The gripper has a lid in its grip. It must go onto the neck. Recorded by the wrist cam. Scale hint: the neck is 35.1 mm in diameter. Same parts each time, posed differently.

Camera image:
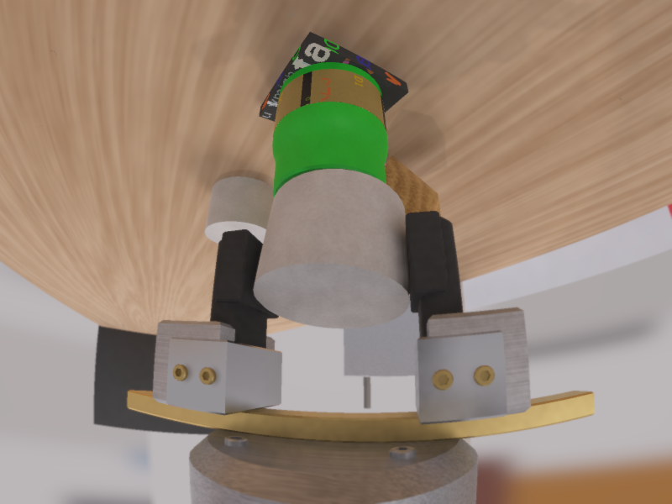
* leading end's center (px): (338, 216)
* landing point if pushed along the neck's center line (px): (338, 197)
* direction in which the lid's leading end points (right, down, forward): [0.07, -0.84, 0.53]
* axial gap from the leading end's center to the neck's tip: 6.7 mm

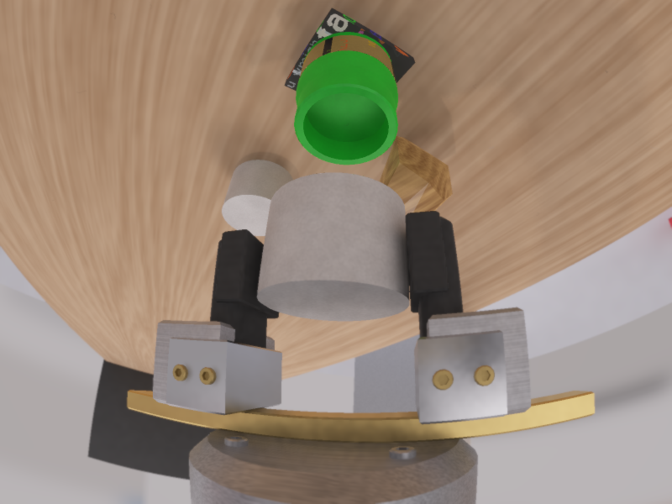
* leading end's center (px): (337, 213)
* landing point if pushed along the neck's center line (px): (340, 145)
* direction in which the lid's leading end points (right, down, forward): [0.04, -0.91, 0.41]
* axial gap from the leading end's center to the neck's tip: 30.6 mm

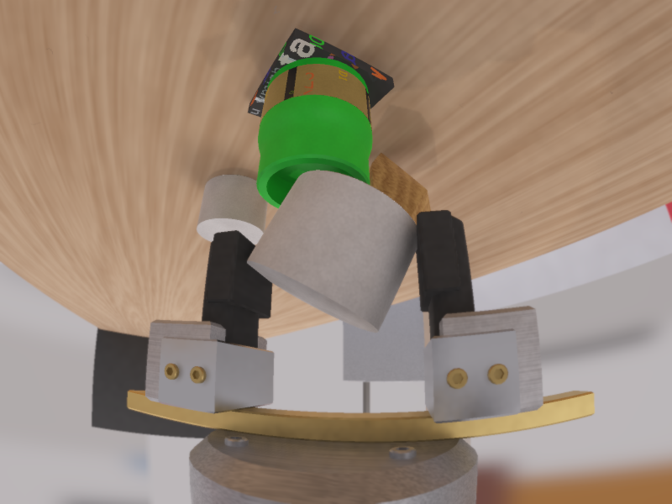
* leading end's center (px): (356, 214)
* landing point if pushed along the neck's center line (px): (355, 185)
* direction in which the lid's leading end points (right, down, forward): [0.46, -0.85, 0.26]
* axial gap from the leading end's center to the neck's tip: 9.6 mm

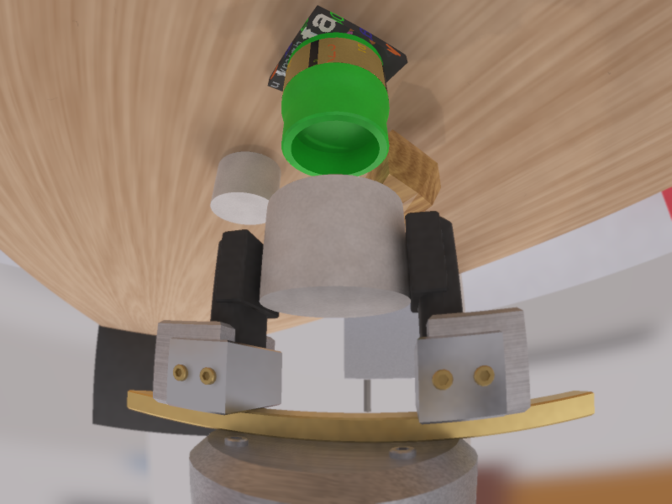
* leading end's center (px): (335, 212)
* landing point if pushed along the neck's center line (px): (335, 151)
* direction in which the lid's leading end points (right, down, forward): [0.00, -0.93, 0.36]
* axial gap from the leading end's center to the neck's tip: 22.6 mm

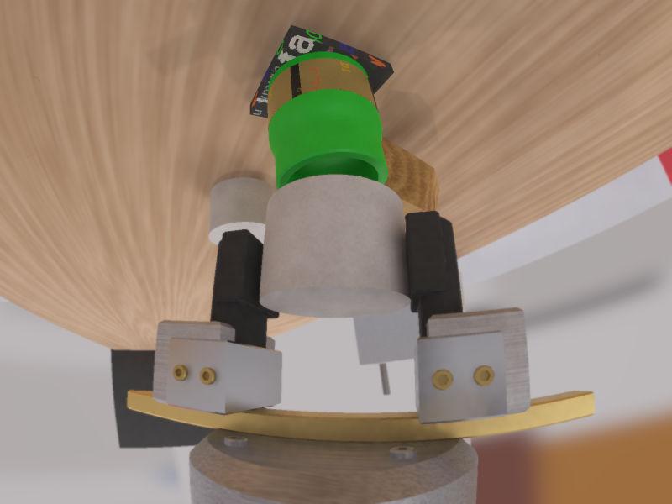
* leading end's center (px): (335, 212)
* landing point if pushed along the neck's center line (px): (330, 180)
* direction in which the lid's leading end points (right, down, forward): [0.00, -0.93, 0.36]
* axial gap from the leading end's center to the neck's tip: 10.8 mm

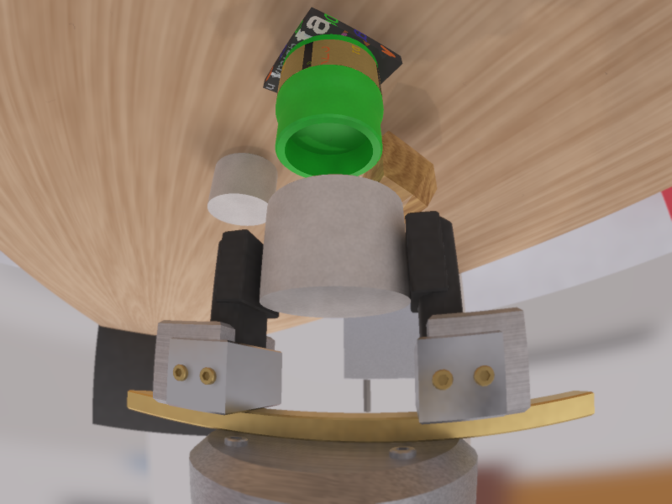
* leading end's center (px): (335, 212)
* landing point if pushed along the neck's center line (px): (335, 152)
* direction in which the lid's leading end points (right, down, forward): [0.00, -0.93, 0.36]
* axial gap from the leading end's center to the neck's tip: 22.2 mm

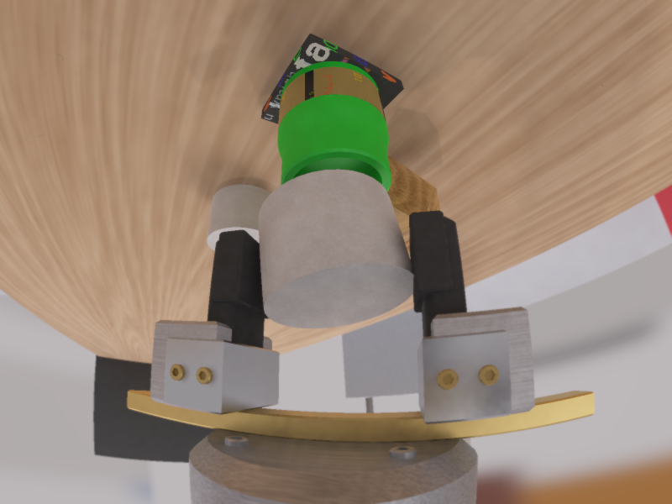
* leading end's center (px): (325, 216)
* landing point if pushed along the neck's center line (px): (323, 186)
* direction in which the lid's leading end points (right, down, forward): [-0.17, -0.85, 0.51]
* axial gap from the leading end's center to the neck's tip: 11.2 mm

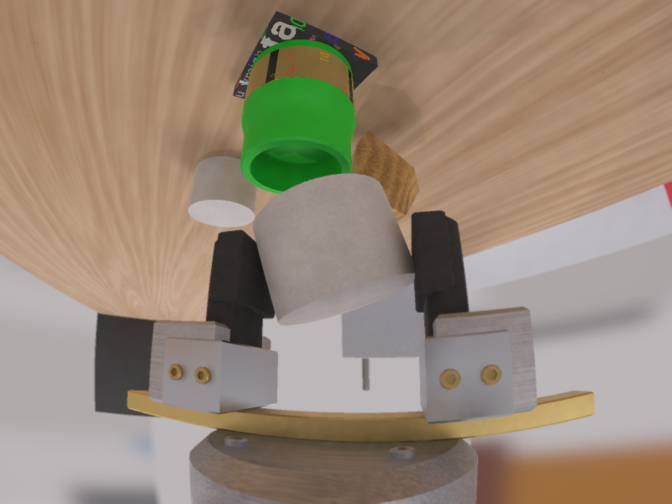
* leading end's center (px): (319, 212)
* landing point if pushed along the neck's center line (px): (319, 169)
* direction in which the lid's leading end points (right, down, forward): [-0.31, -0.90, 0.30]
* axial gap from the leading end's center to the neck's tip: 14.7 mm
